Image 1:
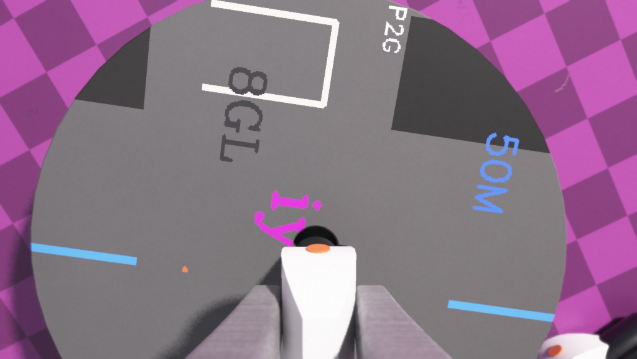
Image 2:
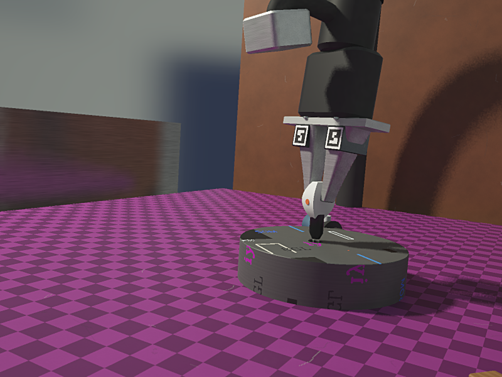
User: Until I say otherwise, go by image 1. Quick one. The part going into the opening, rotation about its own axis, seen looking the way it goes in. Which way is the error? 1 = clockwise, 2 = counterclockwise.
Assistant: 2

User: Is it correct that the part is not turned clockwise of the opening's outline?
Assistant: Yes

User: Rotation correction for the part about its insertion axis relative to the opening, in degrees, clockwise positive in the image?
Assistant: +9
